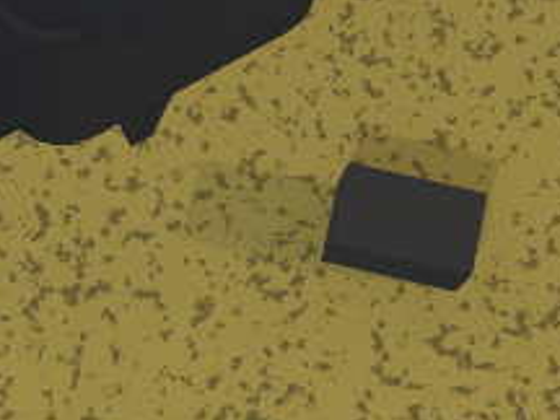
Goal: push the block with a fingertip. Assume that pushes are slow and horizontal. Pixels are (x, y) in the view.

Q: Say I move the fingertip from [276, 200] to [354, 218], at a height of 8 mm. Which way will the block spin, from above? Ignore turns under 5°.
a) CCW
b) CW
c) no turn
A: c
